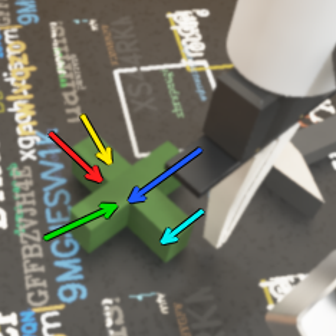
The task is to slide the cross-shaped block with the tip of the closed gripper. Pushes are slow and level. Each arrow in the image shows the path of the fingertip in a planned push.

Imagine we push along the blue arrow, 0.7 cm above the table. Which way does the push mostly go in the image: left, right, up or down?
left

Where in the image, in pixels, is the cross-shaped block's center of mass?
(129, 195)

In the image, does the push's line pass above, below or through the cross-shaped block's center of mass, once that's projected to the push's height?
Through it

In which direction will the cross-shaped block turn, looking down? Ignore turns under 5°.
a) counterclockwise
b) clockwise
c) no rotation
c
